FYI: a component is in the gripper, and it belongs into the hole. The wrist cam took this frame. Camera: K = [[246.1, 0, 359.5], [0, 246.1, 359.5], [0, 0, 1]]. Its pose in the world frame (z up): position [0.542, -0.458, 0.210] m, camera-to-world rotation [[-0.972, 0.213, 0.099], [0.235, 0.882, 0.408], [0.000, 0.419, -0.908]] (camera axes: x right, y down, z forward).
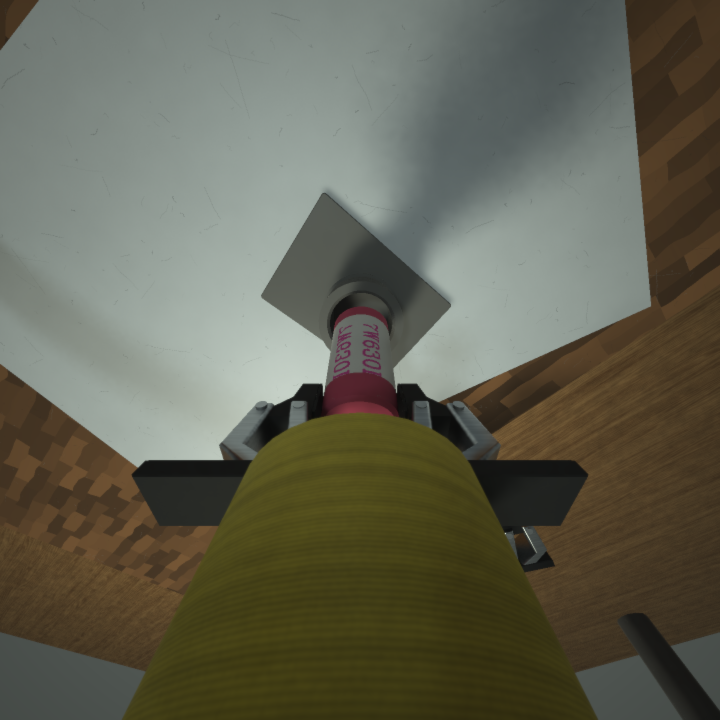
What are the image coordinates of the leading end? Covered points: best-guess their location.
(361, 328)
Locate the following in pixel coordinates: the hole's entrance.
(361, 325)
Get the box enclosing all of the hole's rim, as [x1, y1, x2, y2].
[329, 293, 392, 354]
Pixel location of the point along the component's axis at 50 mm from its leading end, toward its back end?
(360, 382)
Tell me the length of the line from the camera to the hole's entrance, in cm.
18.1 cm
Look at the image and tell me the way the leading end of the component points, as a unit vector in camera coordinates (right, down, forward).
[0.01, -0.68, 0.73]
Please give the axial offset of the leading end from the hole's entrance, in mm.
10 mm
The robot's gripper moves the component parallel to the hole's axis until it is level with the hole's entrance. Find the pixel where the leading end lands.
(361, 324)
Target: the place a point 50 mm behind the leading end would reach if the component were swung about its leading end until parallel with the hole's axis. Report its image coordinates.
(361, 358)
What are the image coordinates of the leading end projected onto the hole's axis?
(361, 329)
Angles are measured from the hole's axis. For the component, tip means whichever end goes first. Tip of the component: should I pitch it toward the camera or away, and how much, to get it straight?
Away, 18°
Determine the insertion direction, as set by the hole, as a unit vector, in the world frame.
[0.00, 0.00, -1.00]
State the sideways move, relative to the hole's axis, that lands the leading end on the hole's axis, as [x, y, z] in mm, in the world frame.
[0.3, 1.1, 0.0]
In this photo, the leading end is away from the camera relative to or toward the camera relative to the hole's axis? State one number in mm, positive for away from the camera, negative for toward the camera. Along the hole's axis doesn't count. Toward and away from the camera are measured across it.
-1
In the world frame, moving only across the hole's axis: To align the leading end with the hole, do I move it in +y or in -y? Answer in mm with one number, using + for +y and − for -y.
1
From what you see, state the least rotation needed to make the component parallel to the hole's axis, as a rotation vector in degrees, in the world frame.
[17, -5, 0]
